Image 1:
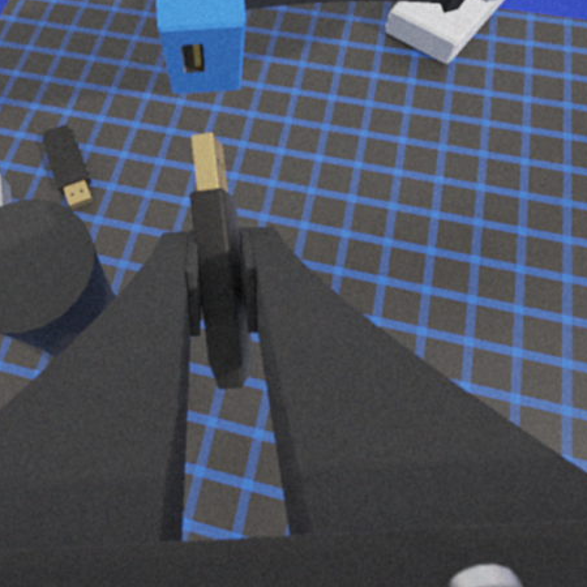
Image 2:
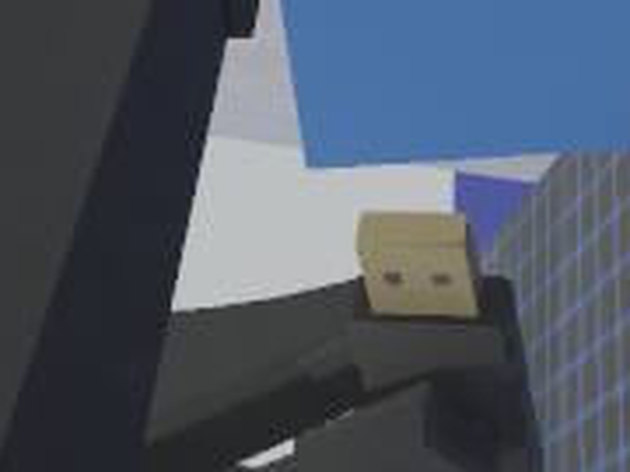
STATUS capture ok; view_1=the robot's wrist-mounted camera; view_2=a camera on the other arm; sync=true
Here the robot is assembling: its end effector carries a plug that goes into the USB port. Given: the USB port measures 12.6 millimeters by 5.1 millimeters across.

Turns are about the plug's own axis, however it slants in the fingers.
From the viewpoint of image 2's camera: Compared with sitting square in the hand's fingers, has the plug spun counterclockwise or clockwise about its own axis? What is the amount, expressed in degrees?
Clockwise, 10°

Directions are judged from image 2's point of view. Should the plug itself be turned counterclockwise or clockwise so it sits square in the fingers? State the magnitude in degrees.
Counterclockwise, 10°

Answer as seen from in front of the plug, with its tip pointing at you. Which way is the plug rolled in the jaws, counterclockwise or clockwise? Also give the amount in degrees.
Clockwise, 10°

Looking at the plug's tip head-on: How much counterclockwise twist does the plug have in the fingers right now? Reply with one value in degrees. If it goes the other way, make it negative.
-10
